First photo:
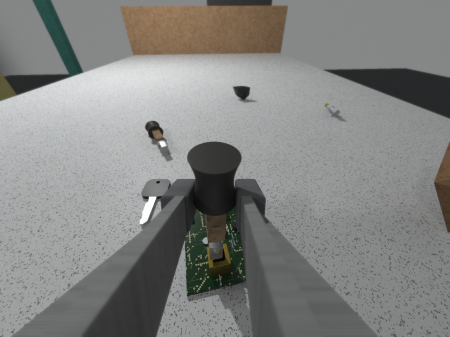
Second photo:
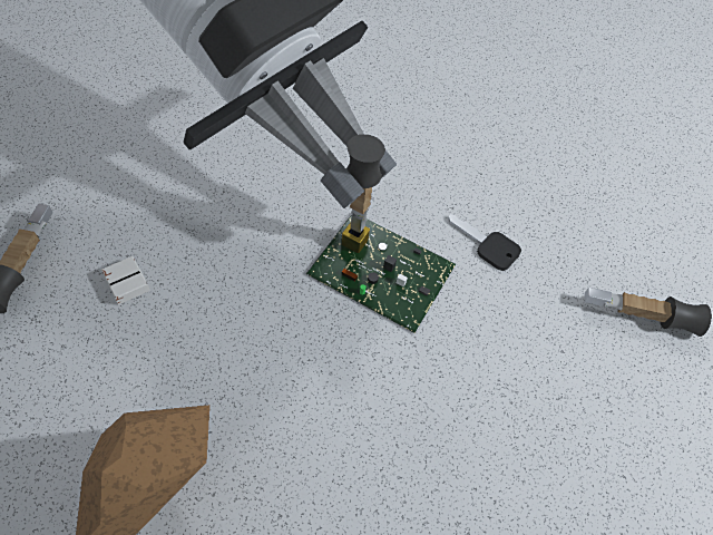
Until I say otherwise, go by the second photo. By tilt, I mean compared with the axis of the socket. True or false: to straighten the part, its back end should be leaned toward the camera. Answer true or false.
false
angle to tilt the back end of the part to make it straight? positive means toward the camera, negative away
-2°
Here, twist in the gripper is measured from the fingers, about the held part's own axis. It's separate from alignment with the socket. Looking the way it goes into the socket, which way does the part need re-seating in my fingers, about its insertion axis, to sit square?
Clockwise
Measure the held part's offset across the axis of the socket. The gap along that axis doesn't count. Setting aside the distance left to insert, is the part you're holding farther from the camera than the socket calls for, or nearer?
Farther
